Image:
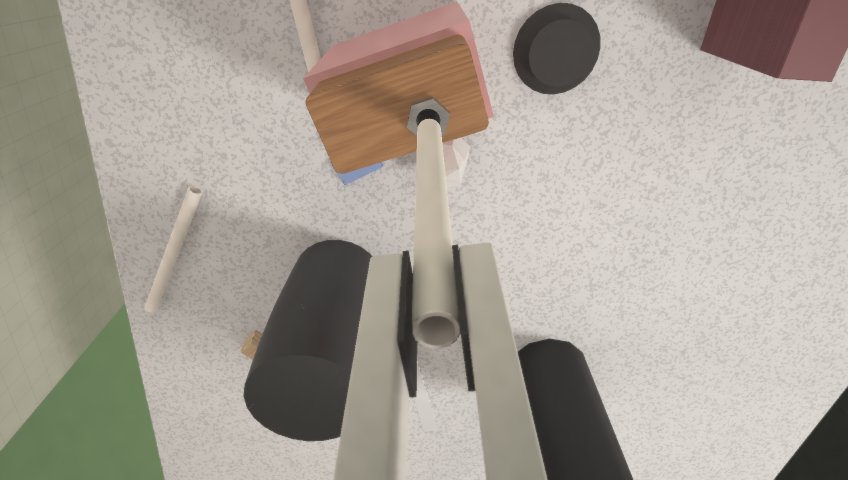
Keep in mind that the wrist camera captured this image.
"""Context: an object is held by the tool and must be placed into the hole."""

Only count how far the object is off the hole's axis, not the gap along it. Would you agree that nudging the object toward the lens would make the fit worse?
No
